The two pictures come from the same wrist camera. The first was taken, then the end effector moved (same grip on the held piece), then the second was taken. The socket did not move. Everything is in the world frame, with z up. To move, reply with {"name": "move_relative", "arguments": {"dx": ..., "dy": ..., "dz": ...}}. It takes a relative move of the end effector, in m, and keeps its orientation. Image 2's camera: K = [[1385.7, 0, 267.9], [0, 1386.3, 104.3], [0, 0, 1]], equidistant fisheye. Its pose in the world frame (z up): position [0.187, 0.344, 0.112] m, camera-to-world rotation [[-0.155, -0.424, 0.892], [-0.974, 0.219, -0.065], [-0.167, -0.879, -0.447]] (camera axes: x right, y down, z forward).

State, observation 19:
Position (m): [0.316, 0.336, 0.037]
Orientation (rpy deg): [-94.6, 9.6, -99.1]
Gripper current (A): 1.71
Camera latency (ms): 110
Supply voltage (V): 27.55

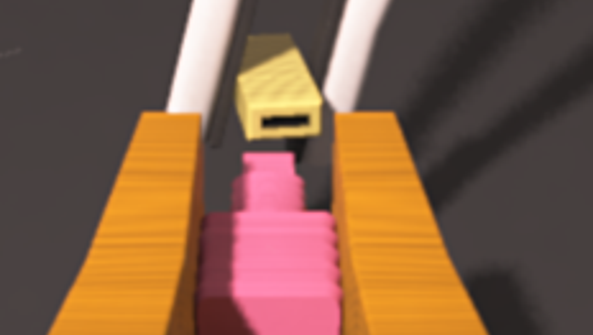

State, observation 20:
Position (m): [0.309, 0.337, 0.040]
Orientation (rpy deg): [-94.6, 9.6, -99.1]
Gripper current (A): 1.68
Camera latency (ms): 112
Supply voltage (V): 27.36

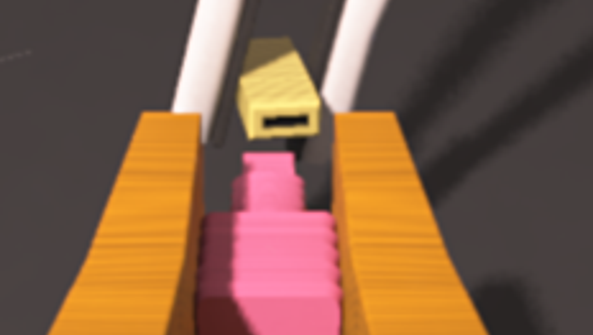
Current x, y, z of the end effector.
[0.309, 0.337, 0.040]
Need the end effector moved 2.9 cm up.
{"name": "move_relative", "arguments": {"dx": 0.000, "dy": 0.000, "dz": 0.029}}
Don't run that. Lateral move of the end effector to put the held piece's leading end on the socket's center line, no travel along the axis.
{"name": "move_relative", "arguments": {"dx": 0.000, "dy": -0.003, "dz": -0.001}}
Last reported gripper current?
1.68 A
